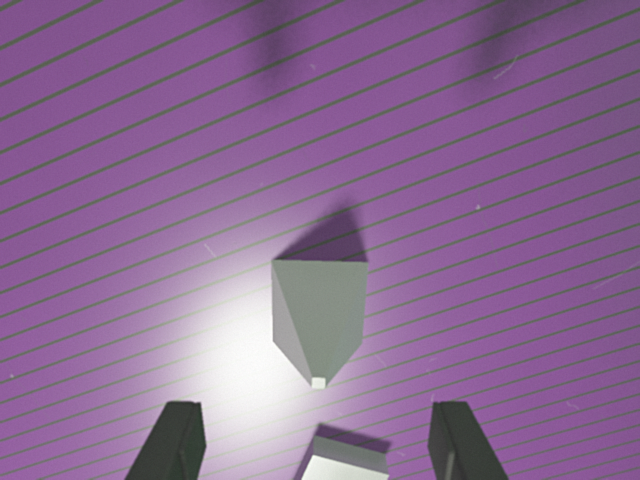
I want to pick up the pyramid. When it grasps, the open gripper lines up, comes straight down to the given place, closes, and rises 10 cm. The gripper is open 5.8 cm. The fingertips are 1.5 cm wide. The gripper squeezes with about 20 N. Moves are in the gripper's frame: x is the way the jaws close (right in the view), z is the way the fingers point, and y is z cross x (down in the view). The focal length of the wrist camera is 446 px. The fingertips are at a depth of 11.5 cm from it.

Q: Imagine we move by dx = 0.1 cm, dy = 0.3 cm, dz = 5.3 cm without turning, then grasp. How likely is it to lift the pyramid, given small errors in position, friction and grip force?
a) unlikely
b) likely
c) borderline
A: c
